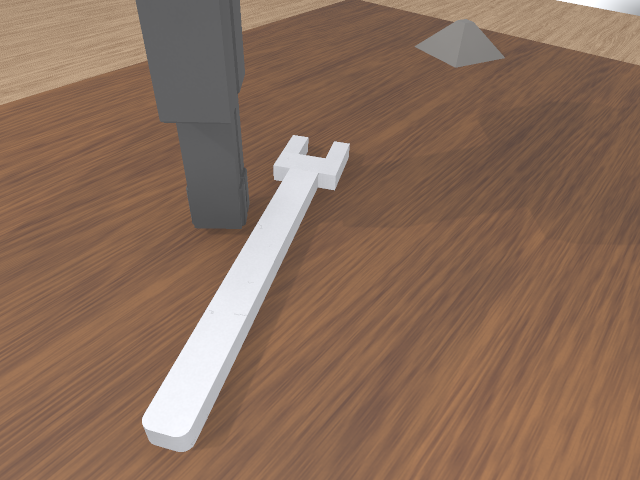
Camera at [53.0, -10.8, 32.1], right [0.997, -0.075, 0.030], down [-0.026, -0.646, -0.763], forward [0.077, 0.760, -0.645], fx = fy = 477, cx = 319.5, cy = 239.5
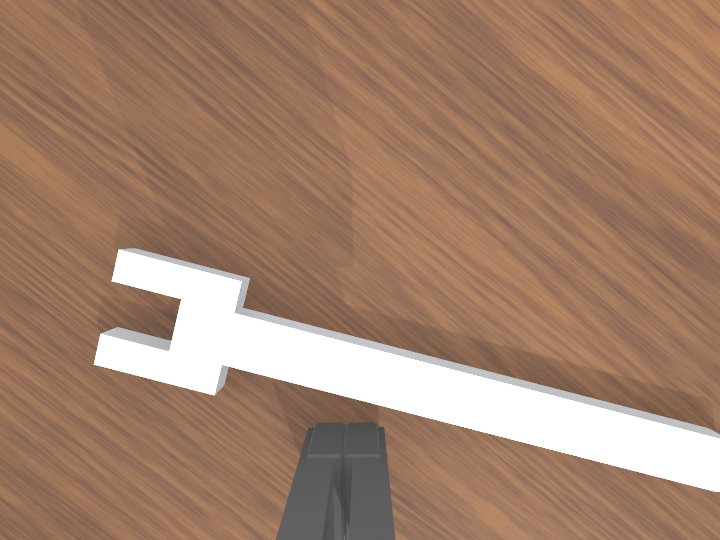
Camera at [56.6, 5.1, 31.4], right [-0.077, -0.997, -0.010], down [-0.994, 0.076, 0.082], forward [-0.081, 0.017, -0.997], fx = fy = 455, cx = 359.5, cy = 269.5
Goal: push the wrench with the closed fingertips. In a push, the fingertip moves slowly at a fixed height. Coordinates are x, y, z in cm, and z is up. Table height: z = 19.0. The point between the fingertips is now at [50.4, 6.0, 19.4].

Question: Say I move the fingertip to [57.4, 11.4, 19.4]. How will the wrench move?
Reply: It slides, and turns clockwise by about 25° (seen from above).

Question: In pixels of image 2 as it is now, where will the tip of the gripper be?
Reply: [122, 221]
